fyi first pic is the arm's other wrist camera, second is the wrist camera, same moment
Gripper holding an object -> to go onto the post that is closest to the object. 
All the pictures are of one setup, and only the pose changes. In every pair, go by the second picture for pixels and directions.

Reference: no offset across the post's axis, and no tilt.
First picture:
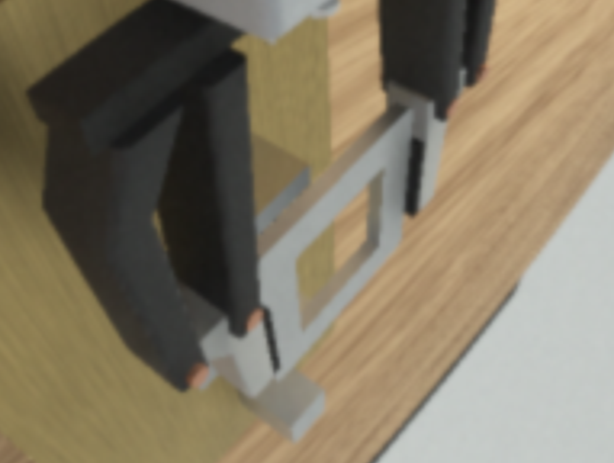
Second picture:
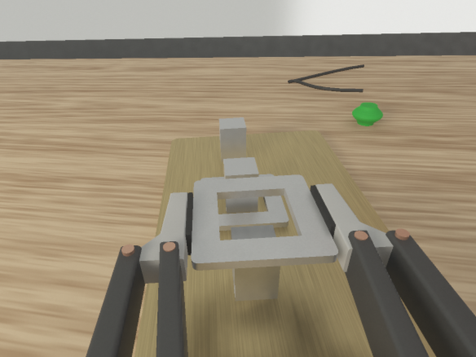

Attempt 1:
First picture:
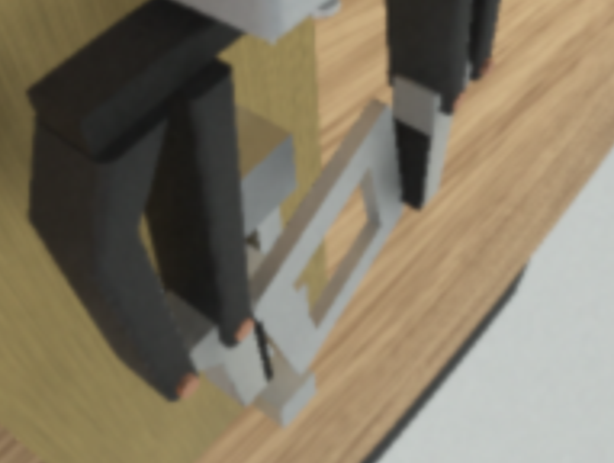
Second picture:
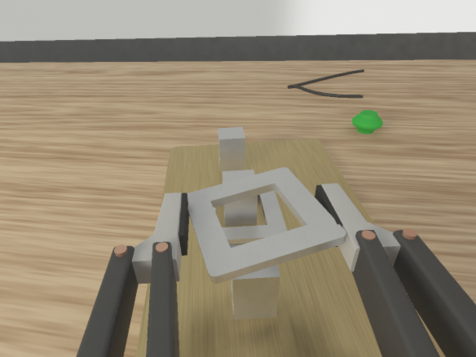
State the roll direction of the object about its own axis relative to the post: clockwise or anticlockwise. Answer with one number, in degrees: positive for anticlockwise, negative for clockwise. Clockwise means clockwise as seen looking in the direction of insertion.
13.0
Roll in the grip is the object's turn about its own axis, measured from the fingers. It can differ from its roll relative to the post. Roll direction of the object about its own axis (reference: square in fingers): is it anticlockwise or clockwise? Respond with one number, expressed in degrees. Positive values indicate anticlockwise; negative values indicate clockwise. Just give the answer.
13.0
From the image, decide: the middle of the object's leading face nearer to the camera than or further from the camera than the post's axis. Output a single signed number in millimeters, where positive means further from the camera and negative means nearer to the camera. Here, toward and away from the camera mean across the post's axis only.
6.2
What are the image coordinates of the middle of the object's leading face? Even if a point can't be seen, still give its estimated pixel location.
(255, 219)
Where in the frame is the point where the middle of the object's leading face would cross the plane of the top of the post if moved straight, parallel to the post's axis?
(254, 250)

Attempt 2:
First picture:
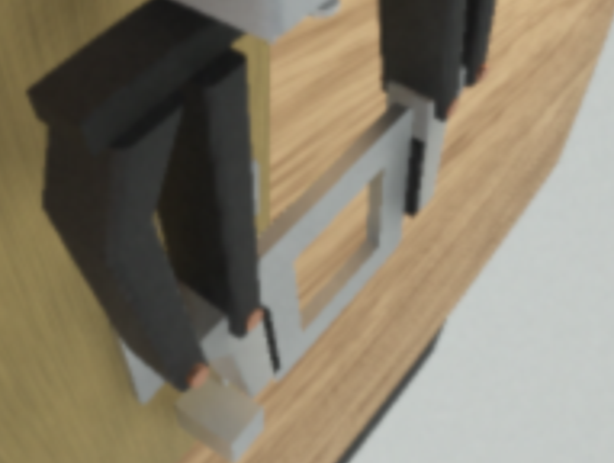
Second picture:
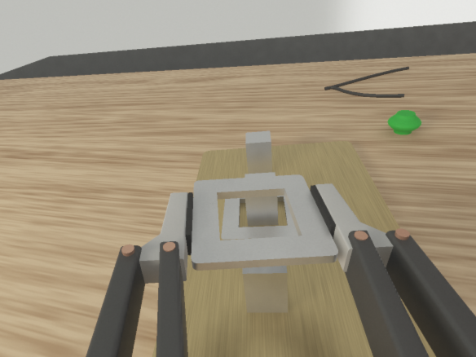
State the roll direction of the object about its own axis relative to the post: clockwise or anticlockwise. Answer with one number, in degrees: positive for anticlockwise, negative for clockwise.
7.0
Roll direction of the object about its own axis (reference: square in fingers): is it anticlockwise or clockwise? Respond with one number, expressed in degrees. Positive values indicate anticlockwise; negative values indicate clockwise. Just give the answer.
0.0
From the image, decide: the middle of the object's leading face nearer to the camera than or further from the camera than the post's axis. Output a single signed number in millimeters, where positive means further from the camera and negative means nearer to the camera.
-2.7
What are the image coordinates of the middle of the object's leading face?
(255, 219)
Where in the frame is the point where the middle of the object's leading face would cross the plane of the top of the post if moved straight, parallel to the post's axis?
(258, 261)

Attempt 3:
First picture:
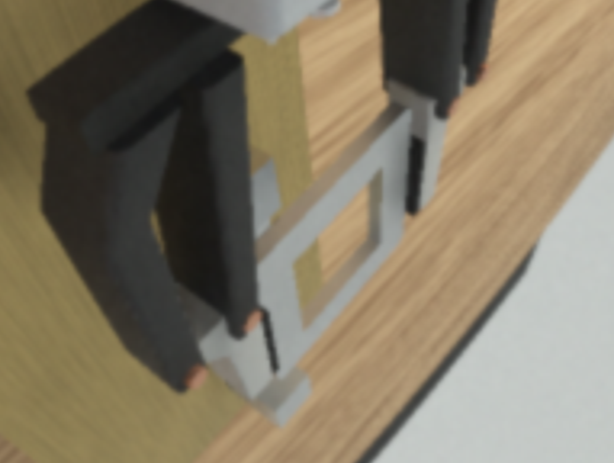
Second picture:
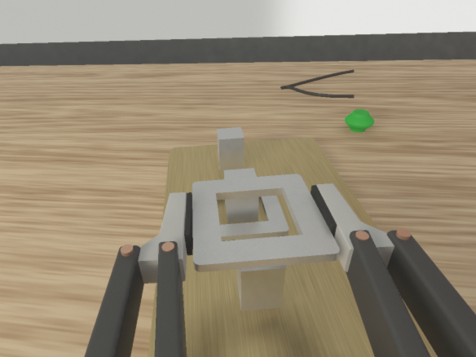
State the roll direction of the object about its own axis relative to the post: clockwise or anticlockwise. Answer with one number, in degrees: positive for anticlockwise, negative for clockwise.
0.0
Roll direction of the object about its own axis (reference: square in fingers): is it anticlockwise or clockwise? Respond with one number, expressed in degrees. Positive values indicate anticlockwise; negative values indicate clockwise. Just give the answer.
1.9
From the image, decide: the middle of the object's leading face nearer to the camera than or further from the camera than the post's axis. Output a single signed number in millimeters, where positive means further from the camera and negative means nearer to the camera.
-1.4
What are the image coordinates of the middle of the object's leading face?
(255, 219)
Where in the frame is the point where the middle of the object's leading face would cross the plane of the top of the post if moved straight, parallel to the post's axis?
(254, 255)
